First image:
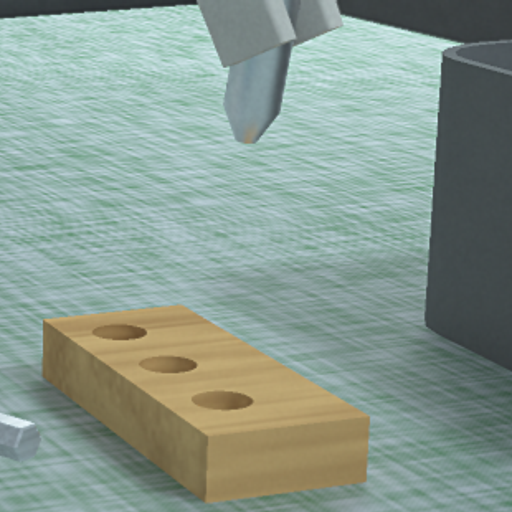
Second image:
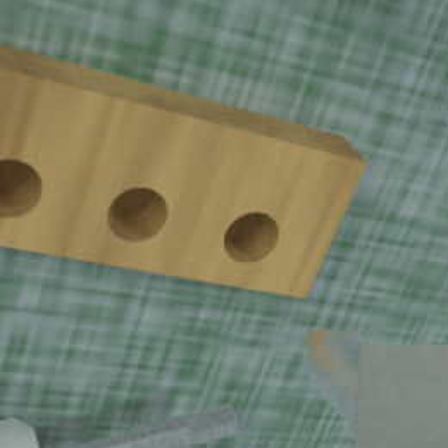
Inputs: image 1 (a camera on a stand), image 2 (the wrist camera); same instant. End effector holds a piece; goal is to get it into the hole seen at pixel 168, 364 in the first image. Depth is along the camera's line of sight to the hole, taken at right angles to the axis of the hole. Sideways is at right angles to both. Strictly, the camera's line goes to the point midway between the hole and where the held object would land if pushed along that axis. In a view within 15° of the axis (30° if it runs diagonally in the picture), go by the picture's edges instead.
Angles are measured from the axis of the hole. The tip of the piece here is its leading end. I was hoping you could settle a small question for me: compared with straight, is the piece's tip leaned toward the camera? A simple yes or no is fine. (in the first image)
No
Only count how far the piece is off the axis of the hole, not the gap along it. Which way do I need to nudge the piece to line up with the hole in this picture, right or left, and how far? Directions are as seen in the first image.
Left, 12.0 mm
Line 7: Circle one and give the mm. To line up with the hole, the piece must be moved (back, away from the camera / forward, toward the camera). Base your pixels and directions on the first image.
Back, away from the camera, 10.4 mm
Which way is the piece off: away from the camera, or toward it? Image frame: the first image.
toward
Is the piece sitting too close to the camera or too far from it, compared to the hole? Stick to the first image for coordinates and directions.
Too close
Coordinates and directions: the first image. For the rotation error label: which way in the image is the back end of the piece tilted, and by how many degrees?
Right, 7.4°
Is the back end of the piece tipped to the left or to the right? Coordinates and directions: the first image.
right
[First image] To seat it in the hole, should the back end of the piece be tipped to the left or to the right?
left
